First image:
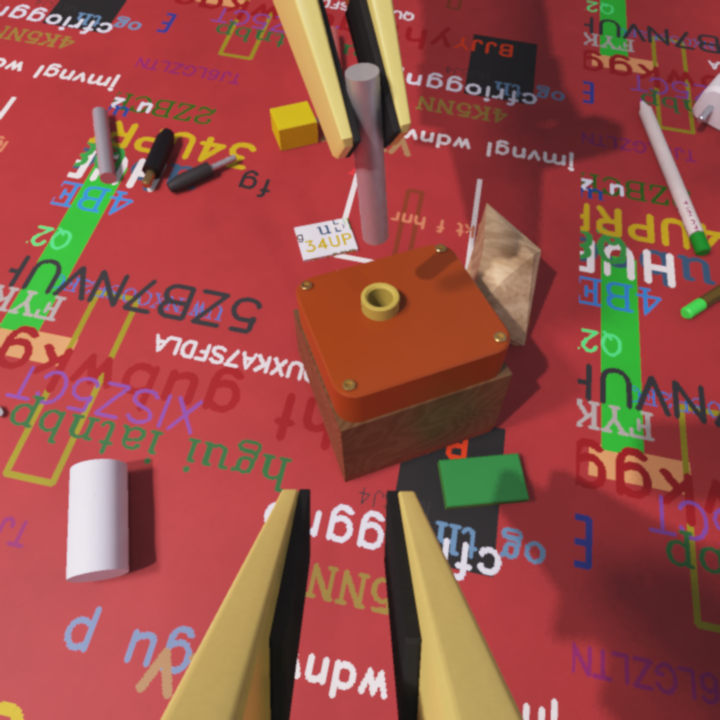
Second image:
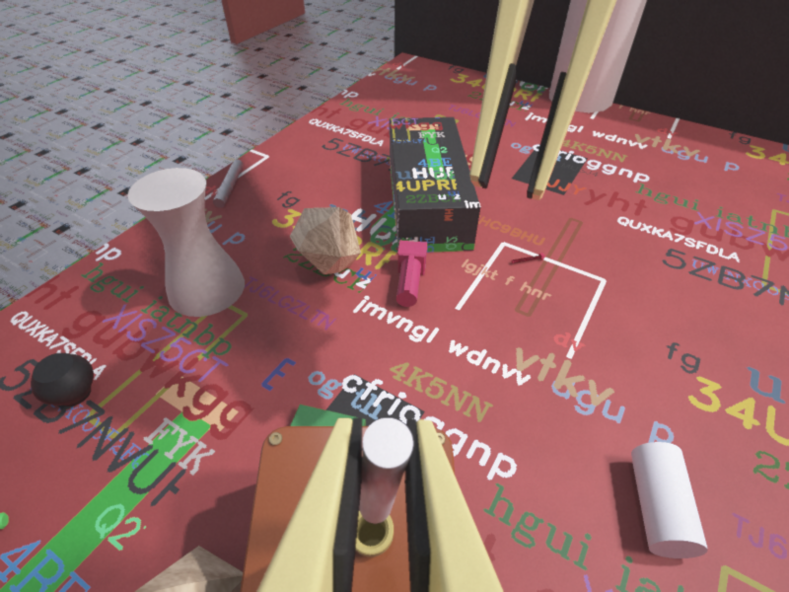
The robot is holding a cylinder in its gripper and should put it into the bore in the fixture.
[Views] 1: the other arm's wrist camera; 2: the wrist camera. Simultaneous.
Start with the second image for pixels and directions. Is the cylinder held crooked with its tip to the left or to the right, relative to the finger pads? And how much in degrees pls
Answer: 3° left
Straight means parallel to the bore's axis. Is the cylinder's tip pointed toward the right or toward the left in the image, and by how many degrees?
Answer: Toward the left, 4°
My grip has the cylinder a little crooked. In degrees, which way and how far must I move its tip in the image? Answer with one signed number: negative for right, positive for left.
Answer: -4°
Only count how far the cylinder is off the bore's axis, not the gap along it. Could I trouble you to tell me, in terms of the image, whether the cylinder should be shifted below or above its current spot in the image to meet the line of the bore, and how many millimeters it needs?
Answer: Below, 1.1 mm
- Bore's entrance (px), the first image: [380, 295]
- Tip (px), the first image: [375, 236]
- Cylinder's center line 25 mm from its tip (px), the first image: [370, 177]
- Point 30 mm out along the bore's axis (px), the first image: [381, 239]
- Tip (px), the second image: [375, 505]
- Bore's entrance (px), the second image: [370, 529]
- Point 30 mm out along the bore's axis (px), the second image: [366, 512]
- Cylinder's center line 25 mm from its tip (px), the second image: [379, 484]
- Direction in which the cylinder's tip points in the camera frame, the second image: [-0.07, 0.55, 0.83]
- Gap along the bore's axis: 33.2 mm
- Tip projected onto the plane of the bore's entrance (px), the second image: [378, 525]
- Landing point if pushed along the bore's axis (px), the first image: [375, 299]
